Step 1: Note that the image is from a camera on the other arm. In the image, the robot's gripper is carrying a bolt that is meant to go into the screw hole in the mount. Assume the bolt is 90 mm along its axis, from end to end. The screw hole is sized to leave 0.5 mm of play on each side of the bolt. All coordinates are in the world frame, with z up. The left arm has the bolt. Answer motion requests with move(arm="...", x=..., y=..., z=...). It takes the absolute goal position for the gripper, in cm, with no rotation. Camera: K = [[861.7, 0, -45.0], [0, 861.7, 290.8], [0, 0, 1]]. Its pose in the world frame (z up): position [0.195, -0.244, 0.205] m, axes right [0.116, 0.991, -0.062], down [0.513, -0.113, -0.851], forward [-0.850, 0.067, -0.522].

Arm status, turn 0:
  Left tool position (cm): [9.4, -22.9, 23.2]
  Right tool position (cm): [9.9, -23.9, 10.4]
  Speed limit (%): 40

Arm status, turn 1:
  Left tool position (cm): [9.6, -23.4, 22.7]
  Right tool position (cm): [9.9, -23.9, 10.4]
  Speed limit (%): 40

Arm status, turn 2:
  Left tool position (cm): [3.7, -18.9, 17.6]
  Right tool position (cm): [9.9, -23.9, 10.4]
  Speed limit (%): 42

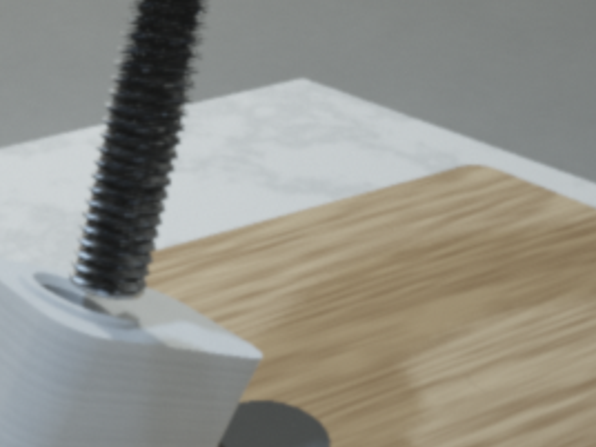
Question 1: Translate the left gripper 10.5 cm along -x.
move(arm="left", x=-6.8, y=-18.9, z=17.6)
